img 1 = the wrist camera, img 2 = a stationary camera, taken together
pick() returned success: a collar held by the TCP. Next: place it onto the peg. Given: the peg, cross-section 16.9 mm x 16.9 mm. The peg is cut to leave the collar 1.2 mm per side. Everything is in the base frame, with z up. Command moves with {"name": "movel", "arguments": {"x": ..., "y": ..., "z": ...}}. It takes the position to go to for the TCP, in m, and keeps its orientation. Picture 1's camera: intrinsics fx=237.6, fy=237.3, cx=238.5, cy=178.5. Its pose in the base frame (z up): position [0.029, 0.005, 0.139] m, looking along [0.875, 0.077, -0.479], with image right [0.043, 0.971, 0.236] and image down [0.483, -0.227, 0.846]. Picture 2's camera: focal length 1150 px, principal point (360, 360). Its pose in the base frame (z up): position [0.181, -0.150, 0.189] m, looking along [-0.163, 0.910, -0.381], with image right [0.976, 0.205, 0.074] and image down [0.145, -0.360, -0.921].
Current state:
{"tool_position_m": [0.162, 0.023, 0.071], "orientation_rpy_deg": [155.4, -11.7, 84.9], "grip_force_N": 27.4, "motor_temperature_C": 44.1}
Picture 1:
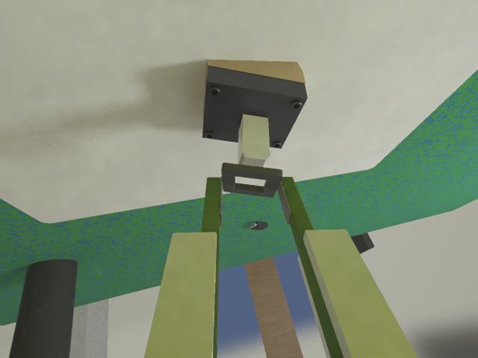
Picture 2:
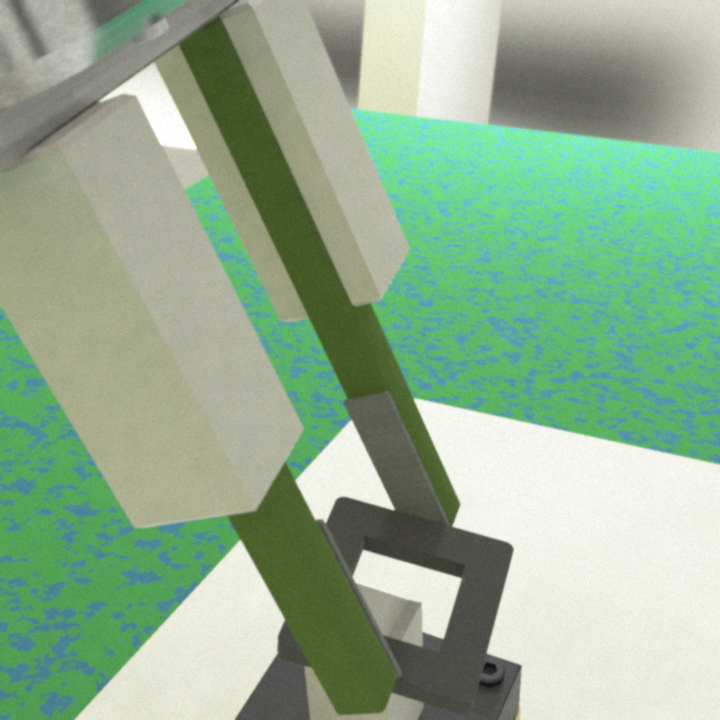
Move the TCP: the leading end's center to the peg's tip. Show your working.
Now at [0.162, 0.023, 0.071]
Move by [-0.007, 0.003, -0.005]
x: 0.162 - 0.007 = 0.155
y: 0.023 + 0.003 = 0.026
z: 0.071 - 0.005 = 0.066
Answer: {"name": "movel", "arguments": {"x": 0.155, "y": 0.026, "z": 0.066}}

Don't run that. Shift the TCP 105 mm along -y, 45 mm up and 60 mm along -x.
{"name": "movel", "arguments": {"x": 0.102, "y": -0.082, "z": 0.116}}
